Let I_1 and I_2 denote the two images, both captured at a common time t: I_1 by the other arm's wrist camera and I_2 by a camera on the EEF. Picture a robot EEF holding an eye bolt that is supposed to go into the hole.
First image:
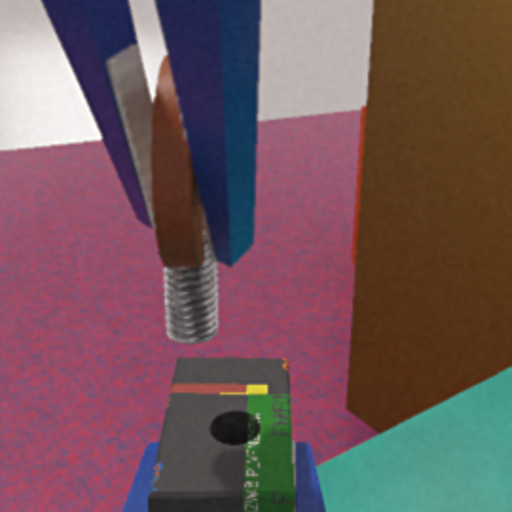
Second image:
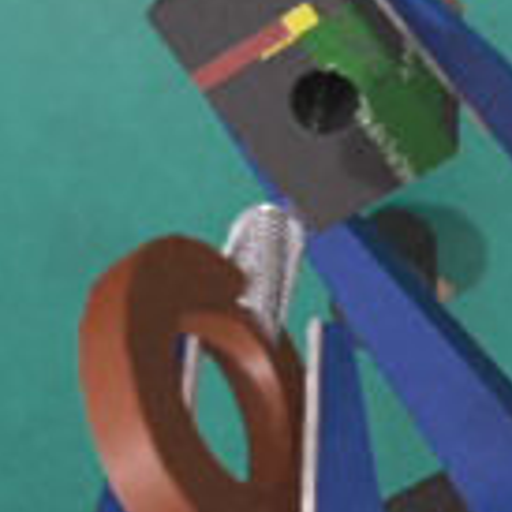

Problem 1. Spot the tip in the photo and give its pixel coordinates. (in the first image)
(192,331)
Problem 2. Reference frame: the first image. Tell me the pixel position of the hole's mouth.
(235,427)
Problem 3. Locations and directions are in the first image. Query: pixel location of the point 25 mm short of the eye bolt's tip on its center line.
(186,177)
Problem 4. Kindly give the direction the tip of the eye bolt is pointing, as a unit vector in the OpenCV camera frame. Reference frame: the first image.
[-0.02, 0.94, 0.33]
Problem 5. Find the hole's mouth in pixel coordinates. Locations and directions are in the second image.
(324,101)
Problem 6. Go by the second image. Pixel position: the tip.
(268,236)
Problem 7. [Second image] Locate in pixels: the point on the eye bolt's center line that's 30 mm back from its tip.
(206,423)
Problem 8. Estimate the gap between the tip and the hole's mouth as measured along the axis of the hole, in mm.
20.6 mm
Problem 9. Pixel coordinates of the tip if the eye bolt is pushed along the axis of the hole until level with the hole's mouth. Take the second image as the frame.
(294,146)
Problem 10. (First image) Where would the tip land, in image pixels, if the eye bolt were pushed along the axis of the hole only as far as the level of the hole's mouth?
(194,439)
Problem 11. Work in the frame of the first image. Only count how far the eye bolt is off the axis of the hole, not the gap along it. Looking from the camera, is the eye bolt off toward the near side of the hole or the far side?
Near side
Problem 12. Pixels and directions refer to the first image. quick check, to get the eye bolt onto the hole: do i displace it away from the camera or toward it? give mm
away from the camera, 2.4 mm
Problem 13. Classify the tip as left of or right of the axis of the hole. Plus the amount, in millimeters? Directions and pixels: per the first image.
left, 6.7 mm
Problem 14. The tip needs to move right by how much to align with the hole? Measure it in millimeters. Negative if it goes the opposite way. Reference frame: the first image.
6.7
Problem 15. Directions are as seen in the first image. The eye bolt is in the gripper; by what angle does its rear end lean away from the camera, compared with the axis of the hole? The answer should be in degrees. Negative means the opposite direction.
1
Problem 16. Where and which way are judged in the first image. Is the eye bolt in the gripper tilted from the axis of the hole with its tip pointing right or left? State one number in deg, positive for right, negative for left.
1
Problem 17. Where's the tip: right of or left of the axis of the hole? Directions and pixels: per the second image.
left
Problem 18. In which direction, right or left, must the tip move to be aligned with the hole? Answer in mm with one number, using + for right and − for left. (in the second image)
2.2
